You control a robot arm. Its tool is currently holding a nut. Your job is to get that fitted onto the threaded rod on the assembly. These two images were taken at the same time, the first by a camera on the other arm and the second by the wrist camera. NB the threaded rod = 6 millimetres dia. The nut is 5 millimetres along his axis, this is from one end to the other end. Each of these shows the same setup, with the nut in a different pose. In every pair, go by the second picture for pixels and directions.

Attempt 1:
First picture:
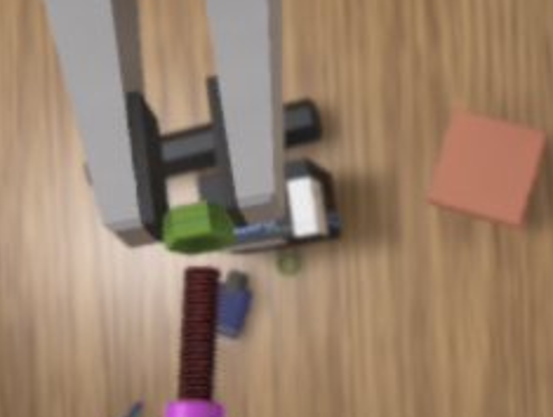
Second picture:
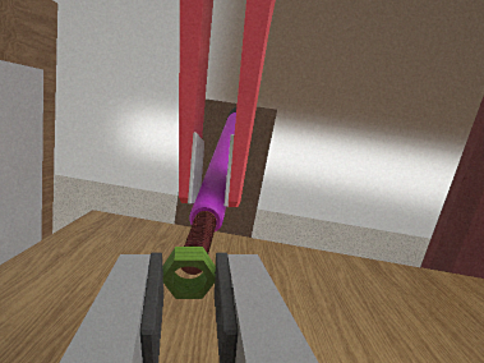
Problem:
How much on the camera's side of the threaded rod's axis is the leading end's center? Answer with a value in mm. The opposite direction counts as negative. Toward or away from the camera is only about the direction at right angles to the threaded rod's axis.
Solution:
2.1

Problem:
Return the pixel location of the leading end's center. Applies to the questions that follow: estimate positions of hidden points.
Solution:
[189, 265]

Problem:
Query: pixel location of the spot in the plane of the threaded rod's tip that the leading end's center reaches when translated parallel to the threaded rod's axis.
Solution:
[191, 256]

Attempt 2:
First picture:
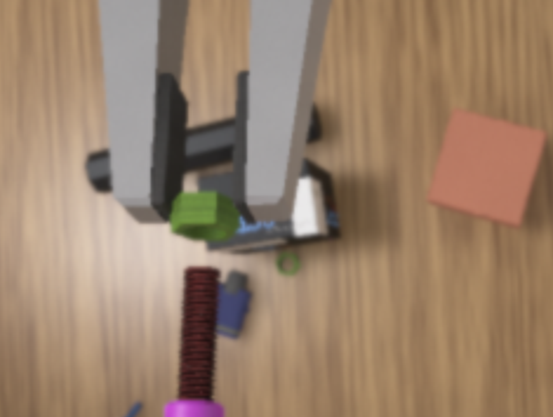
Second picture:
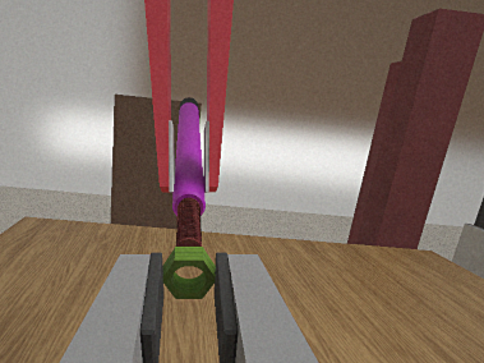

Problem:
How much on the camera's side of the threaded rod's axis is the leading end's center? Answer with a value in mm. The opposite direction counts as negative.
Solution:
0.0

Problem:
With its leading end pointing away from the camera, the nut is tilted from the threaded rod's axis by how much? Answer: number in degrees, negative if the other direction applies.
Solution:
0.0

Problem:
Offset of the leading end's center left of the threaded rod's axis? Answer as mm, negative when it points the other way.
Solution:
0.0

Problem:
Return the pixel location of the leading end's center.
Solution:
[189, 265]

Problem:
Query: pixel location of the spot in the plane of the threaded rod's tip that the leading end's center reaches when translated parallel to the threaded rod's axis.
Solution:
[189, 249]

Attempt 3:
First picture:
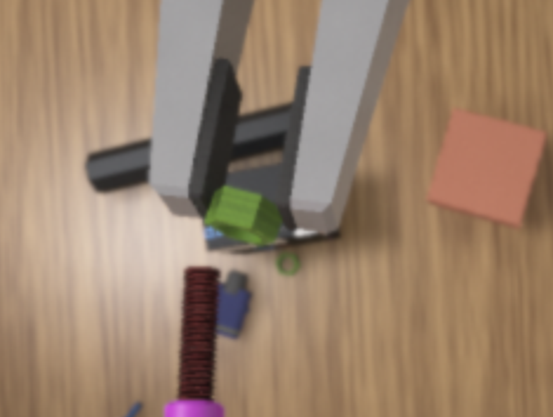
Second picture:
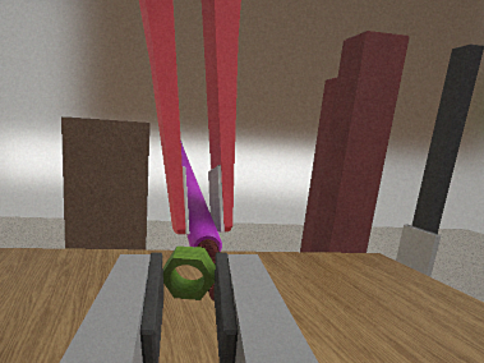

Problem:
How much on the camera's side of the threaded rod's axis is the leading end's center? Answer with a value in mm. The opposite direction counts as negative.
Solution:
11.4

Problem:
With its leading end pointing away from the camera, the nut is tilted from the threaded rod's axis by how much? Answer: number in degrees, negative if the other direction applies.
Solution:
5.0

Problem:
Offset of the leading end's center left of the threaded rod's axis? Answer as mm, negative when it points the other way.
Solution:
4.9

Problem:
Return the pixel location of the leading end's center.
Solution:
[190, 266]

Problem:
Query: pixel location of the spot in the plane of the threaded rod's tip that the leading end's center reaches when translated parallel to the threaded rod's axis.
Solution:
[189, 259]

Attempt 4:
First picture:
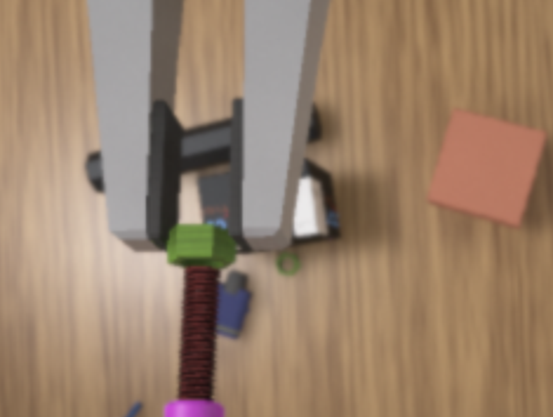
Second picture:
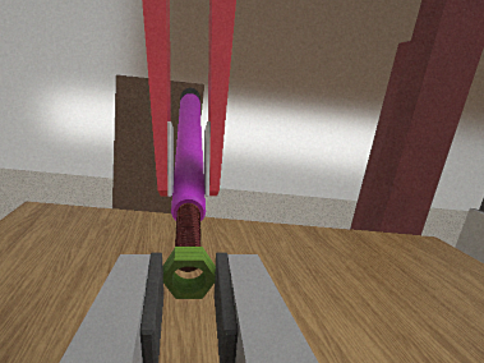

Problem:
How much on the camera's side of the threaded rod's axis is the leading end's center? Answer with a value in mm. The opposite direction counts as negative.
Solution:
-0.1

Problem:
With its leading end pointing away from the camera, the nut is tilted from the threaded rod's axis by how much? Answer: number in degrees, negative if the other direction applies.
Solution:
2.4

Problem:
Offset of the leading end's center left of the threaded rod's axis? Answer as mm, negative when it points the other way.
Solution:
-0.3

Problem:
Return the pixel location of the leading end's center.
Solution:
[189, 265]

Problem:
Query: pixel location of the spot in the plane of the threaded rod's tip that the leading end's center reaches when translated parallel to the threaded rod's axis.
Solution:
[189, 262]

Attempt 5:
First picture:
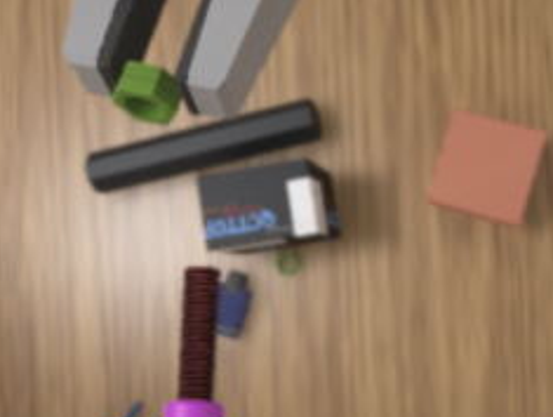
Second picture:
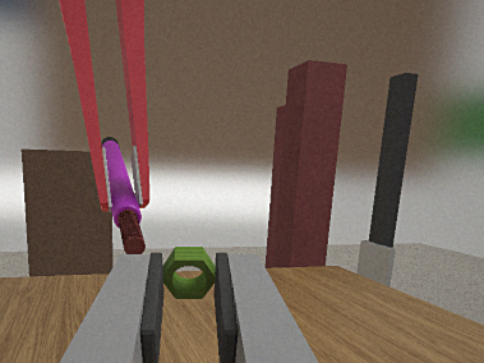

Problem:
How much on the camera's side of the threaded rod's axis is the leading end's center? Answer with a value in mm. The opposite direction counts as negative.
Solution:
4.0

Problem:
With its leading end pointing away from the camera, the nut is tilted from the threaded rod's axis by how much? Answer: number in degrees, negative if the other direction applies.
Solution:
-2.8

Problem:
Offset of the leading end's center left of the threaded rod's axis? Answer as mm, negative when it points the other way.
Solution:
-10.5

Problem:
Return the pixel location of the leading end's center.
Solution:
[189, 265]

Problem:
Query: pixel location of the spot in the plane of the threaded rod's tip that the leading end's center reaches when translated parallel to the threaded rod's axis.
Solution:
[168, 221]
